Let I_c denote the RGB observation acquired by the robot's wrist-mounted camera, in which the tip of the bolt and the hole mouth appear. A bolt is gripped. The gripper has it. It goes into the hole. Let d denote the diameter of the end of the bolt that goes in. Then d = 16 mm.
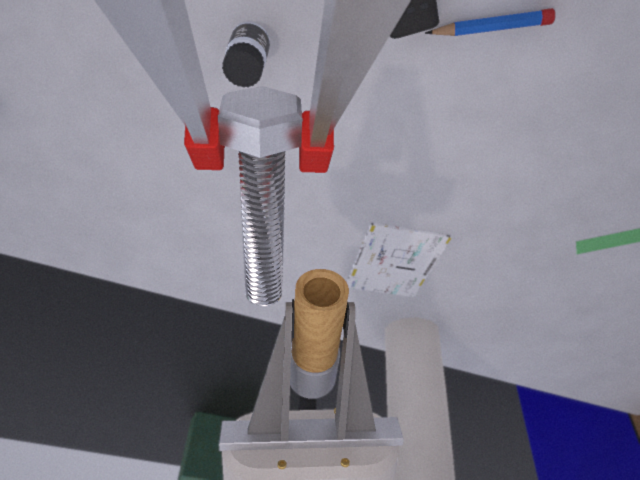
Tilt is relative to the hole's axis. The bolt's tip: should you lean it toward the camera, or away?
away
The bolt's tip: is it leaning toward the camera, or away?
toward
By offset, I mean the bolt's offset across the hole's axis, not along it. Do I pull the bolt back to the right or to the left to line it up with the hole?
right
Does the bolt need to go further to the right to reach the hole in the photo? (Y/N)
Y
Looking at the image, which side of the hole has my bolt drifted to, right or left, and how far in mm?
Left, 26 mm
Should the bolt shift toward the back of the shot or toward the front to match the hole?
Toward the back
